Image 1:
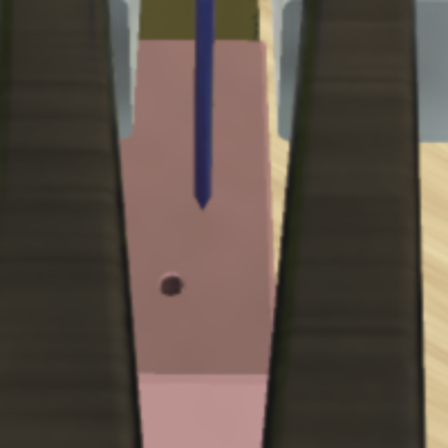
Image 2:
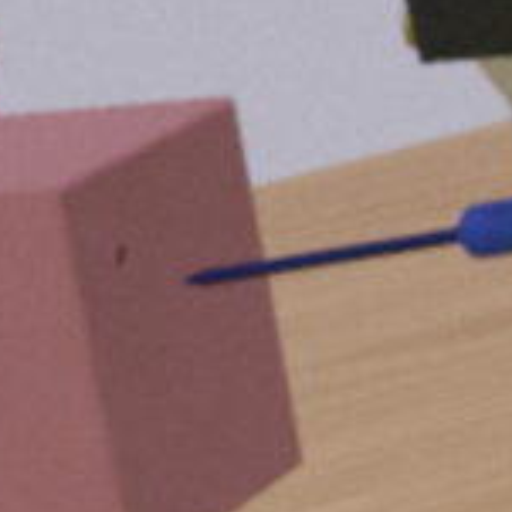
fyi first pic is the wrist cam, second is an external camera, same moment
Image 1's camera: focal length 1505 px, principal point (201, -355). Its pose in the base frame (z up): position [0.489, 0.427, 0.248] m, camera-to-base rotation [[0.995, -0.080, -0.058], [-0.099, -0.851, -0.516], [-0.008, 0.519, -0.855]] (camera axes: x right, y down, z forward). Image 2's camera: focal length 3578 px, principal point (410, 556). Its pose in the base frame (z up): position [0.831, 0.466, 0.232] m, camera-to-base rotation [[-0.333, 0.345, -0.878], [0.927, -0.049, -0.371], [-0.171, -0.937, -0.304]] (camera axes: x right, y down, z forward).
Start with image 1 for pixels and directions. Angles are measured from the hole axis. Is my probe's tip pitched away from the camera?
Yes.

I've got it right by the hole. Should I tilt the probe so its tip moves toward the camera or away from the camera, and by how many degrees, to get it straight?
Tip toward the camera, 6°

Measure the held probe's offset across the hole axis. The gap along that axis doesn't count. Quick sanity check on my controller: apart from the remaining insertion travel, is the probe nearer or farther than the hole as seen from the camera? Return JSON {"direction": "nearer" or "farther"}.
{"direction": "farther"}

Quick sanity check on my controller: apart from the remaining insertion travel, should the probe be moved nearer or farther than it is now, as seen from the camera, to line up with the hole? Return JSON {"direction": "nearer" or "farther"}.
{"direction": "nearer"}

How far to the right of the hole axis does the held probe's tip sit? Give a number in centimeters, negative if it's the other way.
0.33

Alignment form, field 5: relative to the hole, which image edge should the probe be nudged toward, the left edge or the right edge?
Left edge
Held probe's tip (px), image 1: (202, 209)
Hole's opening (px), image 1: (171, 284)
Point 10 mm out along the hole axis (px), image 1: (171, 223)
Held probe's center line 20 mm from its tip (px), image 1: (203, 92)
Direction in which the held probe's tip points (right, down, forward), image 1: [-0.01, 0.80, 0.60]
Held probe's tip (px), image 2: (182, 281)
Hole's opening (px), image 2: (123, 256)
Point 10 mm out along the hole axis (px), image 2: (198, 251)
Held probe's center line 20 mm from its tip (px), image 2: (334, 256)
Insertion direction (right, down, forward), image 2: [-0.89, 0.01, 0.46]
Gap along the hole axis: 0.91 cm
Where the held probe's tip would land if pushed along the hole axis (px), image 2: (113, 285)
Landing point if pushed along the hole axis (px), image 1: (202, 264)

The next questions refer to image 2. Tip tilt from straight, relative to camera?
2° away from the camera.

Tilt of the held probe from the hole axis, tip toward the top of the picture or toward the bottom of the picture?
Down
